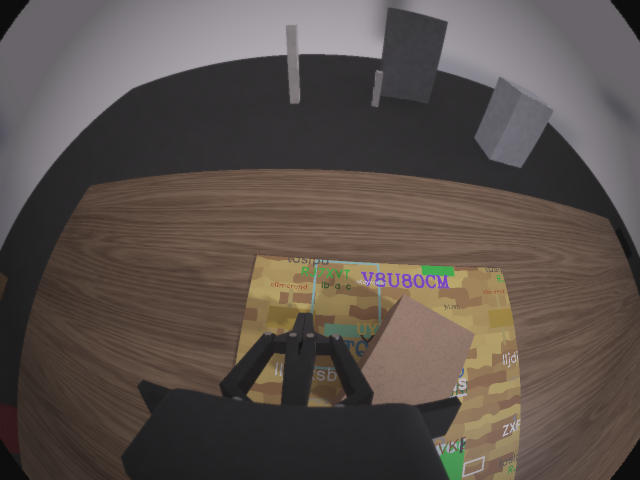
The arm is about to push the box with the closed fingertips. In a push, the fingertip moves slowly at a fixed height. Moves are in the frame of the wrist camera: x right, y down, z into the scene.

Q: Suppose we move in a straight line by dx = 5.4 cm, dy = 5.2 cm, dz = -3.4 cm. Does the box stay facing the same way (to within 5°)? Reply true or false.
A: false

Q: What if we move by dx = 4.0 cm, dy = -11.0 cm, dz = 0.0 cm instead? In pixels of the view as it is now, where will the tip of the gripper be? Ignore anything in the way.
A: [358, 171]
